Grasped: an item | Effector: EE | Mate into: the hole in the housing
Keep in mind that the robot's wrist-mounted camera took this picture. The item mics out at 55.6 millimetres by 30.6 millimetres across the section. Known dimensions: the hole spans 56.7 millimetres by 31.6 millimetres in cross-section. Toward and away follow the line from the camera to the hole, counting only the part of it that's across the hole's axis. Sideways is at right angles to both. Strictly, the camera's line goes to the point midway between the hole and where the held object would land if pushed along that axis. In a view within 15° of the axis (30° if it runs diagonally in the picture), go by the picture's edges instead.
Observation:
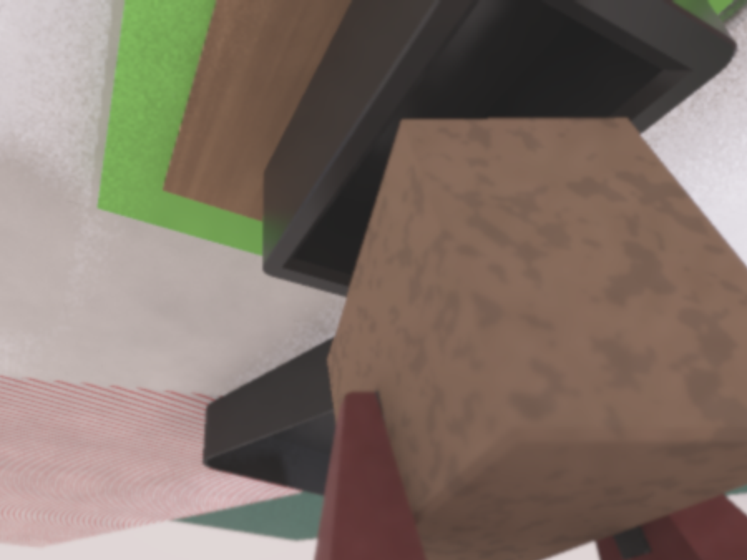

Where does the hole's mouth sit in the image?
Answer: (437, 192)
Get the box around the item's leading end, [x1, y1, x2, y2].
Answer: [331, 121, 614, 354]
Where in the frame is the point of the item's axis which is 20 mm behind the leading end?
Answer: (462, 354)
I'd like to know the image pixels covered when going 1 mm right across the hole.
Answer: 6.1
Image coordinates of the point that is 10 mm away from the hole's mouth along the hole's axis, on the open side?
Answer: (445, 233)
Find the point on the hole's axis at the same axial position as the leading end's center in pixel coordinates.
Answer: (448, 246)
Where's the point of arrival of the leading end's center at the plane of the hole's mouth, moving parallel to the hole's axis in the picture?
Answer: (425, 216)
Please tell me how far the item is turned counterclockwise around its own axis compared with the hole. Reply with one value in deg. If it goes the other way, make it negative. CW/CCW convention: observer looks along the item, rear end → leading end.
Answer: +20
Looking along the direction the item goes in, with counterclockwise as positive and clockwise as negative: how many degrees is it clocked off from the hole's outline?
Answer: 20°
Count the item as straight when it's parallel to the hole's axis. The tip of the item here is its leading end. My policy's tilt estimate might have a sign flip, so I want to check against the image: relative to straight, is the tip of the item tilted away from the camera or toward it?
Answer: The tip is tilted away from the camera.
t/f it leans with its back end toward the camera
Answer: true
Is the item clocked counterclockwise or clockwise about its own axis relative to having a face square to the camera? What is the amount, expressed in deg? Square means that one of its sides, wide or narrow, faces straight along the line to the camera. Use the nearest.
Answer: 32 deg clockwise
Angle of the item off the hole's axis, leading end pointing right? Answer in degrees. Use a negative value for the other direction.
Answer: -5
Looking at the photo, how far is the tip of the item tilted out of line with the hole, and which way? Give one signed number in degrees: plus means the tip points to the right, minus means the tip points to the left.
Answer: -5°
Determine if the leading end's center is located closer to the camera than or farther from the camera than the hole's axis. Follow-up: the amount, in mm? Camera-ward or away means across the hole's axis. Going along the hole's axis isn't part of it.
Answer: 5.1 mm farther
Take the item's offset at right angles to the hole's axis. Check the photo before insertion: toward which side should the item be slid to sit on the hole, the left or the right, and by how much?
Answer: The right, 2.8 mm
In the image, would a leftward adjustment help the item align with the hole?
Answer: No
